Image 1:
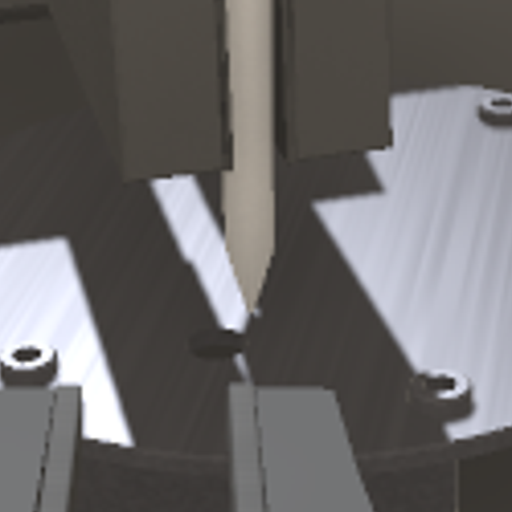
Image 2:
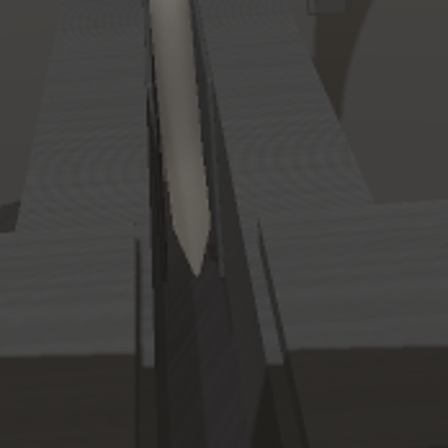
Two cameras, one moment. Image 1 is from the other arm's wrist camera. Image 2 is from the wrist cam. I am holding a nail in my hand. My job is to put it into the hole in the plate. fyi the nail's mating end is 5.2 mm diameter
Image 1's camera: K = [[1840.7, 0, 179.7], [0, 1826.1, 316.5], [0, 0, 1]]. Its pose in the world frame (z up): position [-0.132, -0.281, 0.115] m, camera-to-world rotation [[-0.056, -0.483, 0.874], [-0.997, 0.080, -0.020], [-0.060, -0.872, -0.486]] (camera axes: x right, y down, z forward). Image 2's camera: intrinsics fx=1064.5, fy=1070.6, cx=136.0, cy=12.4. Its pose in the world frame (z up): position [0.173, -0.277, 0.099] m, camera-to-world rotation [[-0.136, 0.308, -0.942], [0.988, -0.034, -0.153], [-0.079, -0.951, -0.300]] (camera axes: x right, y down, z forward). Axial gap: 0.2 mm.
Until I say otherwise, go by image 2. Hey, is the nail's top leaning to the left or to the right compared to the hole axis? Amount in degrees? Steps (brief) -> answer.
Tip at (197,273)
30 mm back along its center line: (175,76)
If it were straight, that would be at (183,74)
The difference has a component of 7.1 px to the left
At about 7.53 px/mm, that's 7.1 / 7.53 = 0.9 mm
Its top leans asin(0.9 / 30) = 2° that way, so its tip points to the right
Final answer: 2 degrees left

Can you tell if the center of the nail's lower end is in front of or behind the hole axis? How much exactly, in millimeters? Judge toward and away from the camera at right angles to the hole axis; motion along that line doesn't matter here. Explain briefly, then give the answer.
Image 2: tip at (197,273), hole at (228,252)
Image 1: tip at (250,311), hole at (217,343)
Let g be the gap along the axis, d the offset away from image 2's camera, and s the offset to the right in image 2
s ≈ -4.7 mm
In image 2 it looks -2.8 mm out along the axis: 0.86 g + 0.5 d + 0.01 s = -2.8
In image 1 it looks 3.3 mm out along the axis: 0.87 g - 0.49 d - 0.07 s = 3.3
Solving: g = 0.2 mm, d = -5.8 mm
Final answer: 5.8 mm in front

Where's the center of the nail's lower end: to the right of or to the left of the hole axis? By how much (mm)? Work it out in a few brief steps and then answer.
Tip at (197,273), hole at (228,252)
Gap along the axis ≈ 0.2 mm
Pushed straight in, it lands at (197,274)
Its miss has a component of 32.6 px to the left
Scale that way ≈ 6.96 px/mm
Offset = 32.6 / 6.96 = 4.7 mm
Final answer: 4.7 mm left
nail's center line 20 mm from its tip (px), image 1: (247,140)
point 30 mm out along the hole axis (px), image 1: (201,78)
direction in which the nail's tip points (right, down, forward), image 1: [0.03, 0.88, 0.47]
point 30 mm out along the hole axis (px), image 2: (216,58)
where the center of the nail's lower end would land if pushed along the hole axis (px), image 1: (250,312)

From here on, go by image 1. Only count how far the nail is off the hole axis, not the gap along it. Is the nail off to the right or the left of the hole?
It's off to the right.

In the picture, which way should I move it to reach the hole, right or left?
left
